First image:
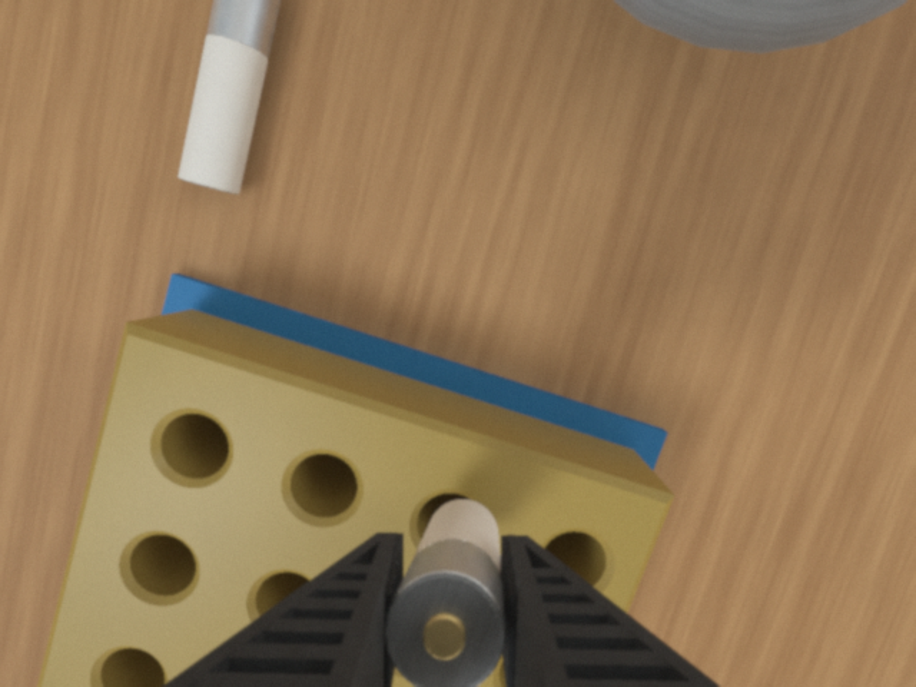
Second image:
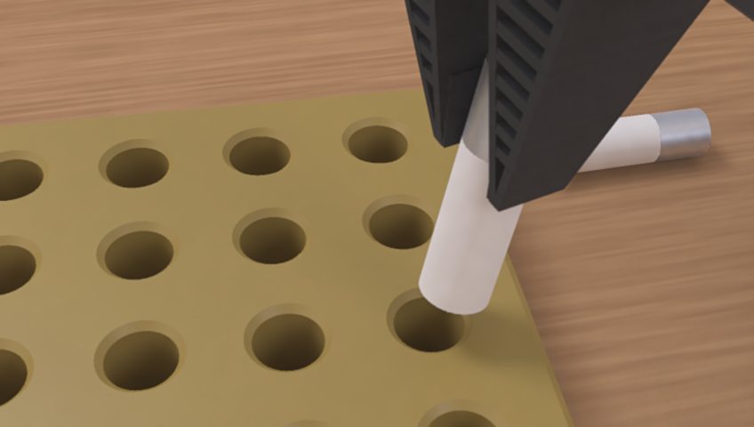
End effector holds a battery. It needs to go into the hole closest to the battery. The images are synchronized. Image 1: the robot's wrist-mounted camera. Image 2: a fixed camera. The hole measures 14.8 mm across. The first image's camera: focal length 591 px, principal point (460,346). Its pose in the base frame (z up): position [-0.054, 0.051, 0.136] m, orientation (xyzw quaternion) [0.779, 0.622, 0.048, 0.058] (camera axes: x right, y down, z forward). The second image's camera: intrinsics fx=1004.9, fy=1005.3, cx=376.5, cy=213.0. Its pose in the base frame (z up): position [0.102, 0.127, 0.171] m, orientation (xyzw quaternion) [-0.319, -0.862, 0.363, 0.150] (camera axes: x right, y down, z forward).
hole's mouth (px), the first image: (449,527)
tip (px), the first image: (463,534)
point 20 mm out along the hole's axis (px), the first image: (448,576)
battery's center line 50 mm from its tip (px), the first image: (444,633)
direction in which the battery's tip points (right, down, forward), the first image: [0.05, 0.08, 1.00]
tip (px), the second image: (453,291)
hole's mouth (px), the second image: (429,319)
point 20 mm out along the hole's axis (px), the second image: (436,250)
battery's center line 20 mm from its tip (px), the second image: (480,209)
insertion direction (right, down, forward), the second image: [-0.03, 0.72, 0.69]
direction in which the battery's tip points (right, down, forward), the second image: [-0.21, 0.81, 0.56]
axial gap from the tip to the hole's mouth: 9.6 mm
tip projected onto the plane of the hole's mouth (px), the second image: (449,323)
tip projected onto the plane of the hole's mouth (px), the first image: (462,514)
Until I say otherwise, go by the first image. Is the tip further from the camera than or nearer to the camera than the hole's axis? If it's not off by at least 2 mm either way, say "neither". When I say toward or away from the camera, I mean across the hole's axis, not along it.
nearer
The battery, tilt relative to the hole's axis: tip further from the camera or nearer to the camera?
further
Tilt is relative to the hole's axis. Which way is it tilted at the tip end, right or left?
right
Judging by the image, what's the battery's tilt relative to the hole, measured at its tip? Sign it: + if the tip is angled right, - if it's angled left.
3°
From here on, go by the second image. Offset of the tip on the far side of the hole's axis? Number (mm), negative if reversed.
-0.5
